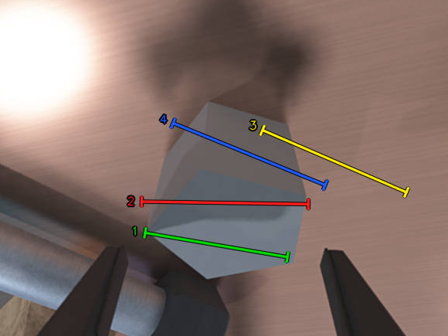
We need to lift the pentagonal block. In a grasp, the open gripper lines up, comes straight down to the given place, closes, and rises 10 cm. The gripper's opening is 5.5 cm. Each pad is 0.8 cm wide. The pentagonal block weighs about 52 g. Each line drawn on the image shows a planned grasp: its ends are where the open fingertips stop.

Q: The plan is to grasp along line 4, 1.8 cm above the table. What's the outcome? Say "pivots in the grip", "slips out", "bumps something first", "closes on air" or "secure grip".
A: secure grip
